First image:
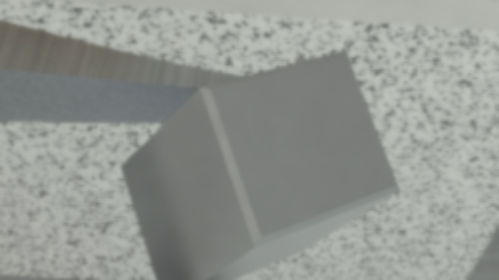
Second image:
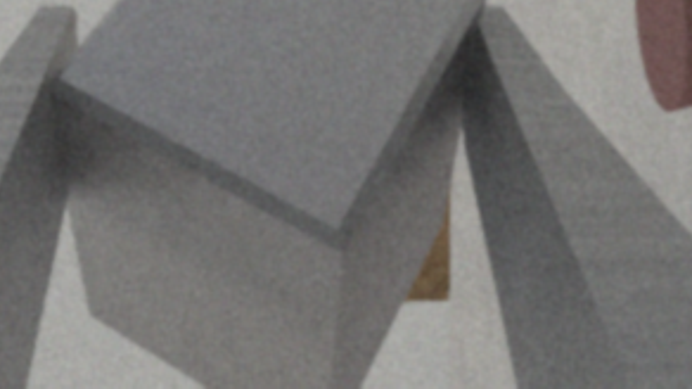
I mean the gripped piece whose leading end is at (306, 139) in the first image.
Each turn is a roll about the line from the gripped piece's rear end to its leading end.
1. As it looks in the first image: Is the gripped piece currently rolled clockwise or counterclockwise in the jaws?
Counterclockwise
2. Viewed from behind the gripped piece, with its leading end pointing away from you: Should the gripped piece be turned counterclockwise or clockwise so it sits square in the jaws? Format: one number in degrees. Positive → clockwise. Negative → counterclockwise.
-30
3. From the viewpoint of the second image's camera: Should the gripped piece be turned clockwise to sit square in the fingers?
No
